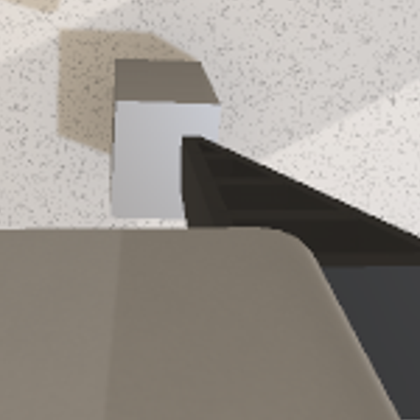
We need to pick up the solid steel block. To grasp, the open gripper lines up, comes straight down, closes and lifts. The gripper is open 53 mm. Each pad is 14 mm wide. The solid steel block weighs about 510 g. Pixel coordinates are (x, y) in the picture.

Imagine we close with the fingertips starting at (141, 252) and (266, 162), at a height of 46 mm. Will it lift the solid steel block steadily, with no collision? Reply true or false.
false
